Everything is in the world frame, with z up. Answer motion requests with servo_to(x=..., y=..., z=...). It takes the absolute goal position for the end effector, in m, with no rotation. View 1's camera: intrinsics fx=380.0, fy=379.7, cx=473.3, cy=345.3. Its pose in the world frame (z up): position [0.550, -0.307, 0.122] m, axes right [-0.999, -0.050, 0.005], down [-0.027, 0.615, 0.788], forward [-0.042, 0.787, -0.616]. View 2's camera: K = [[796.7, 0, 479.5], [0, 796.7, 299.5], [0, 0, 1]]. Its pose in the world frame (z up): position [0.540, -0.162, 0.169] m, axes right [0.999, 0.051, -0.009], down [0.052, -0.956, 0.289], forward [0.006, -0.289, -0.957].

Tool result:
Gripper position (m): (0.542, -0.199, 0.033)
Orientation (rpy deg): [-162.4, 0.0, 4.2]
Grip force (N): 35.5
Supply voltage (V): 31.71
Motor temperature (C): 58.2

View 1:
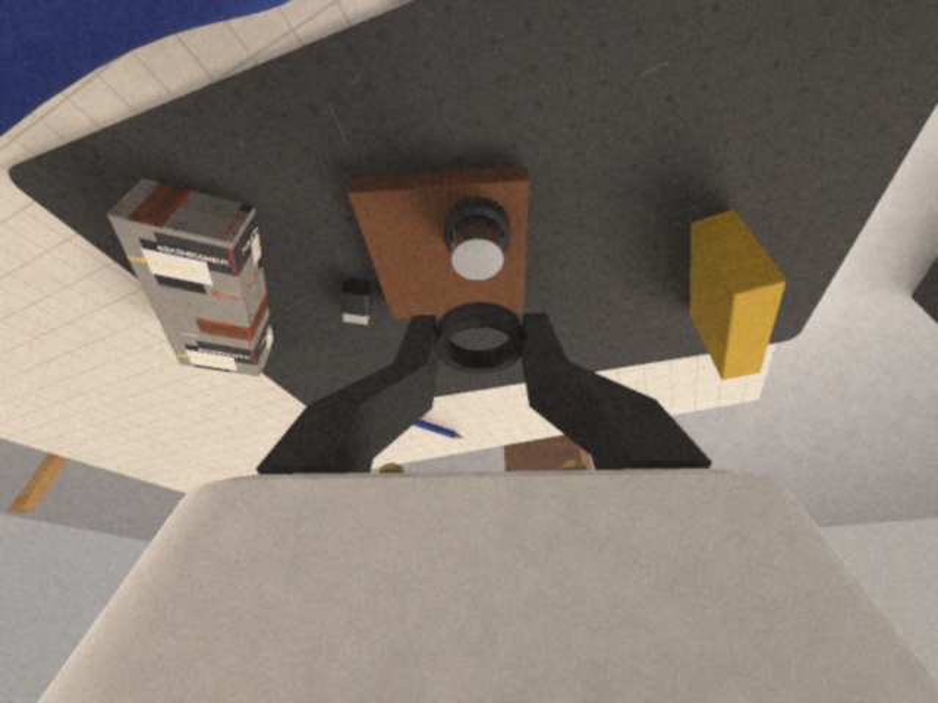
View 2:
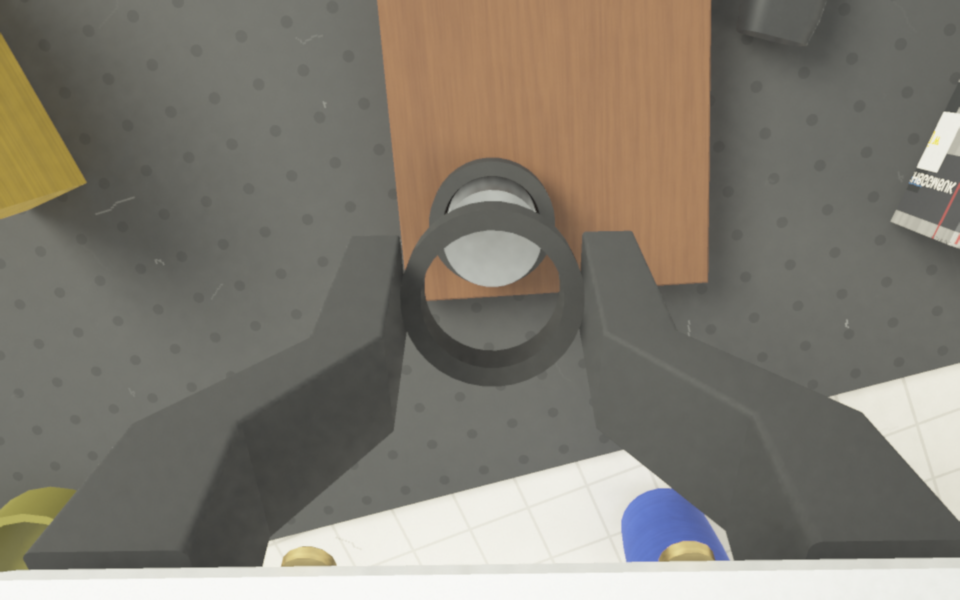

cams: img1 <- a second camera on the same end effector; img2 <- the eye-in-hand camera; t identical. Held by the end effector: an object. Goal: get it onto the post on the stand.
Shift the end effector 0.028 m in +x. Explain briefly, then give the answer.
Now at (0.542, -0.199, 0.033)
Move by (0.028, 0.000, 0.000)
x: 0.542 + 0.028 = 0.570
y: -0.199 + 0.000 = -0.199
z: 0.033 + 0.000 = 0.033
Answer: servo_to(x=0.570, y=-0.199, z=0.033)
